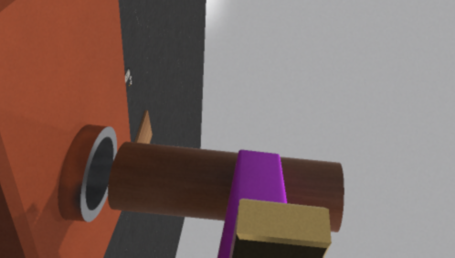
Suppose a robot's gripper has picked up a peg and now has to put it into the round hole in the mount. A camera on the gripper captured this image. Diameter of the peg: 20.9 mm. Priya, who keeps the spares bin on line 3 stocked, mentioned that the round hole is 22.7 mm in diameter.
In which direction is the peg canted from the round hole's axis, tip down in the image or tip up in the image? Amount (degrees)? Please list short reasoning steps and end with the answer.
Tip at (120, 174)
50 mm back along its center line: (275, 190)
If it were straight, that would be at (275, 191)
The difference has a component of 0.9 px up in the image
At about 3.3 px/mm, that's 0.9 / 3.3 = 0.3 mm
Its back end leans asin(0.3 / 50) = 0° that way
Answer: 0 degrees
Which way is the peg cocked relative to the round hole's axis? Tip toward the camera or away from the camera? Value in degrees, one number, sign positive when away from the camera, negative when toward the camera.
+3
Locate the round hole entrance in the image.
(100, 172)
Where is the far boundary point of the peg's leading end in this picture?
(130, 175)
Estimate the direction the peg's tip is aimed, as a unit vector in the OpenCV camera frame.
[-1.00, -0.09, 0.02]
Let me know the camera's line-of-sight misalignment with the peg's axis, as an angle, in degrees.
72
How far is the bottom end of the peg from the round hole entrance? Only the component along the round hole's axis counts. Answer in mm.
6.5 mm
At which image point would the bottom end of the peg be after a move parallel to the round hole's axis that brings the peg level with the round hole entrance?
(100, 172)
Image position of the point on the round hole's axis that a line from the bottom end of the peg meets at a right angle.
(121, 174)
